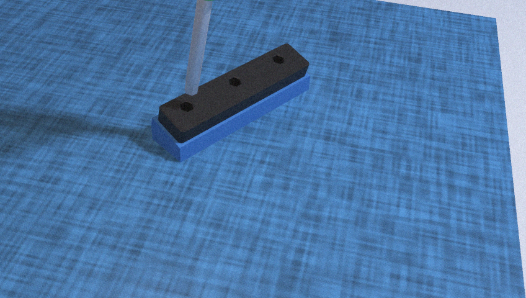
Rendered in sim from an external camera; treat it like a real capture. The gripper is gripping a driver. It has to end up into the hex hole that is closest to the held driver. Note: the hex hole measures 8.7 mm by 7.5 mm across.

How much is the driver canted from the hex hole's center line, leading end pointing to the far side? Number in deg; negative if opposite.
-5
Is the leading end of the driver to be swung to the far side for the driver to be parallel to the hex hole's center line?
Yes
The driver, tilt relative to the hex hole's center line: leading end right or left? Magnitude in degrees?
Right, 1°
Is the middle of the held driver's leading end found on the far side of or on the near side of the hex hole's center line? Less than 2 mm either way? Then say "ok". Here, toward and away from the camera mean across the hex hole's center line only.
ok
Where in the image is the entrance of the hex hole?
(186, 106)
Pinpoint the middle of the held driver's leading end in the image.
(190, 91)
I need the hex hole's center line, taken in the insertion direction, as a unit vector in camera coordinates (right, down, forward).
[-0.21, 0.60, 0.77]
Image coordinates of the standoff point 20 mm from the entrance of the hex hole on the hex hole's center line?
(190, 84)
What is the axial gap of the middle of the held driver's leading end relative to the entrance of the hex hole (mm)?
13.4 mm
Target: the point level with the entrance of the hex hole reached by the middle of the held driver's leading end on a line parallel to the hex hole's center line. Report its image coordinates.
(188, 105)
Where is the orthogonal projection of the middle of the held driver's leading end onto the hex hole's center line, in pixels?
(189, 91)
